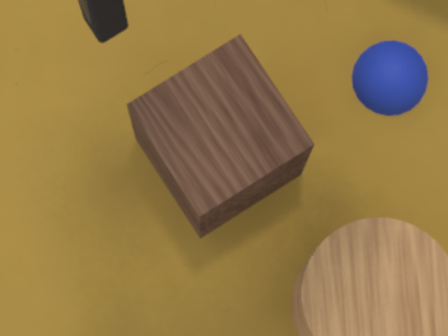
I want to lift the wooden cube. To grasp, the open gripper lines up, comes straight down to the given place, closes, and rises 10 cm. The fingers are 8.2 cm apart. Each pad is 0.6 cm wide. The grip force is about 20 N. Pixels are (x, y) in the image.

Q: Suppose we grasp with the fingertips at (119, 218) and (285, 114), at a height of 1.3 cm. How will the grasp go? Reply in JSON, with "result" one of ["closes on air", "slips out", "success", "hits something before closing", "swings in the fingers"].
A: {"result": "success"}
